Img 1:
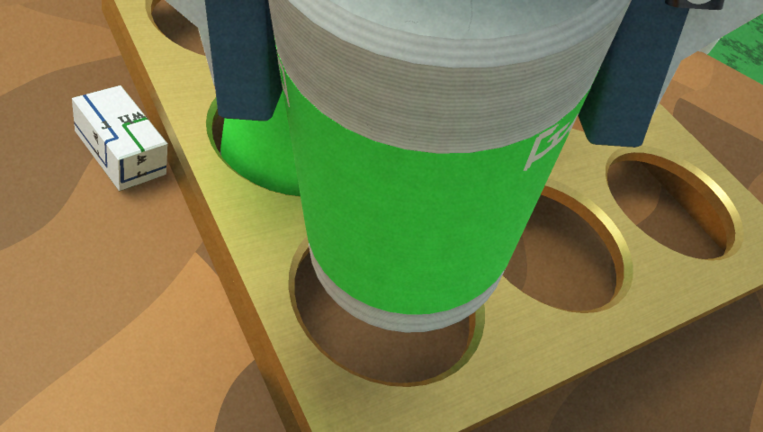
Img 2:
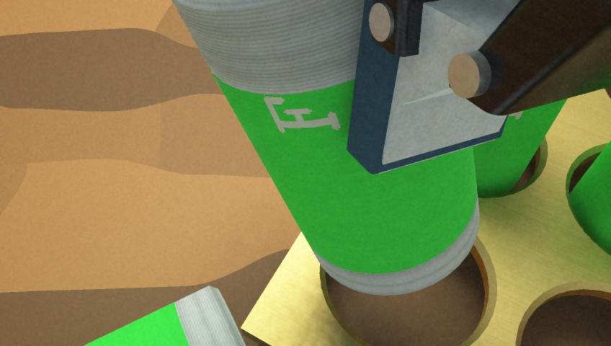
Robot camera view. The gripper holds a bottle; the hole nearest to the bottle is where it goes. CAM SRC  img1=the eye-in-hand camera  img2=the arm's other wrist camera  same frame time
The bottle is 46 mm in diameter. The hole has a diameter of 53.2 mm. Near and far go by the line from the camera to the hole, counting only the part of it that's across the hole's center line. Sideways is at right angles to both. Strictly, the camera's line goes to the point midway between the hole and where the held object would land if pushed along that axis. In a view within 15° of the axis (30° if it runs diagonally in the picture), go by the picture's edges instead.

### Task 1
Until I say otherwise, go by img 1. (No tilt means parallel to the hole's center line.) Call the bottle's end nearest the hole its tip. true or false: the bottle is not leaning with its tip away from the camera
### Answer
false
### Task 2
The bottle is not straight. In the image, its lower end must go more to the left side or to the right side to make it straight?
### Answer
left
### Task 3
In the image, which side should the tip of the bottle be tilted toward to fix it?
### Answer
Left
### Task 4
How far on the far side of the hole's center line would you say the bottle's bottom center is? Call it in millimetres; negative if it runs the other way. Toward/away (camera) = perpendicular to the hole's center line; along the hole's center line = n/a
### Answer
-9
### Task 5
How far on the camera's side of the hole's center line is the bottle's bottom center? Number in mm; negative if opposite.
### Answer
9
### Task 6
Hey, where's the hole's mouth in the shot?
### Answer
(389, 290)
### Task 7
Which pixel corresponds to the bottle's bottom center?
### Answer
(407, 240)
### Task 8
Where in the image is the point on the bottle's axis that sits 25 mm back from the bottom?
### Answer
(415, 184)
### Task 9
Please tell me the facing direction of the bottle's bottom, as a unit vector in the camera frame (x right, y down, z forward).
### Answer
[-0.02, 0.49, 0.87]
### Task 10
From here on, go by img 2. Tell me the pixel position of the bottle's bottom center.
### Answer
(391, 222)
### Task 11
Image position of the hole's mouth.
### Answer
(407, 272)
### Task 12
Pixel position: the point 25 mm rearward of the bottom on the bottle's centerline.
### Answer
(372, 163)
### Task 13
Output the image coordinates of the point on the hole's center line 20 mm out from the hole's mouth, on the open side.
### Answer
(418, 243)
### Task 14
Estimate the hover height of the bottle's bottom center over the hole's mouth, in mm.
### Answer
32
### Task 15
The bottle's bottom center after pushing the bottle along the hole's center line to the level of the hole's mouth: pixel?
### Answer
(378, 270)
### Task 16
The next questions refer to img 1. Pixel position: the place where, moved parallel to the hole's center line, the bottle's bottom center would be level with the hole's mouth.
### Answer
(371, 311)
